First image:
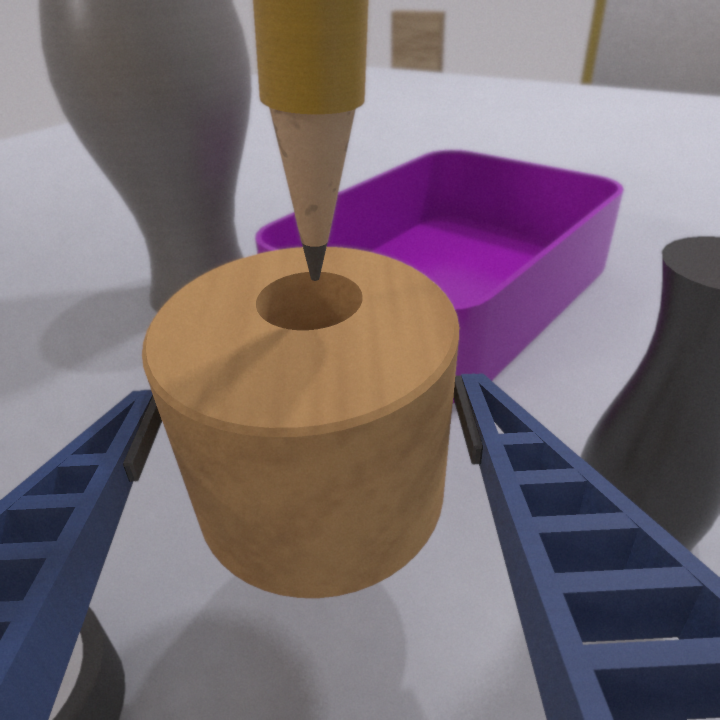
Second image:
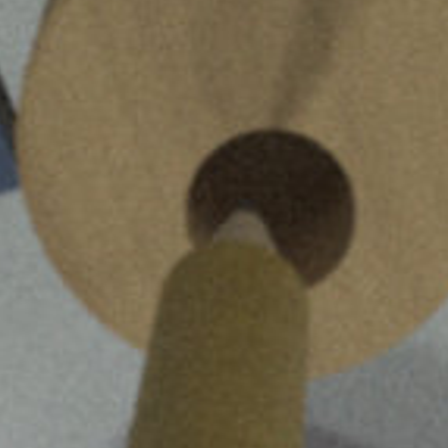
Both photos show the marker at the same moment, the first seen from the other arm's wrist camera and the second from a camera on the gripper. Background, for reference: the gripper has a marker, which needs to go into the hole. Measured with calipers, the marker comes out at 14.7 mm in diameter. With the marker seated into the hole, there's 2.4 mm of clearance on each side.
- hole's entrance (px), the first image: (309, 298)
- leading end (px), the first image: (315, 278)
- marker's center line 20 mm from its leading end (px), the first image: (313, 162)
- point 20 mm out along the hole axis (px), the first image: (298, 194)
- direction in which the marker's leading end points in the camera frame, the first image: [-0.04, 0.78, 0.63]
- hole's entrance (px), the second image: (270, 215)
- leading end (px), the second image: (247, 208)
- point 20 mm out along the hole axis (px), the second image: (276, 279)
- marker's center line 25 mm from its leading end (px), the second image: (236, 297)
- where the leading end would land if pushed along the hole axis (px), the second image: (246, 189)
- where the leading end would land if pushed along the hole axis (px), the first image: (318, 309)
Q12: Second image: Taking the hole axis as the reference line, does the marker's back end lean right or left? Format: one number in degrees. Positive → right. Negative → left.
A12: -4
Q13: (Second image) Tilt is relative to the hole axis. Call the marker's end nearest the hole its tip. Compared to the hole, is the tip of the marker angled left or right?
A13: Right.
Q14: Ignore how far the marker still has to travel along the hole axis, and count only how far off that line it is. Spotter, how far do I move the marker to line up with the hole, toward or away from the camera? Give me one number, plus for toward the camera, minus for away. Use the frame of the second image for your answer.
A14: -3.2 mm
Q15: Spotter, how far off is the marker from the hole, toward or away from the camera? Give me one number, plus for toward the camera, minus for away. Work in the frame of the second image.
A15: +3.2 mm
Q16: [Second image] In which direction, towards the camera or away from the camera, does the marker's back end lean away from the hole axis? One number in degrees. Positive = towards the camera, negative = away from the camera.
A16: -1
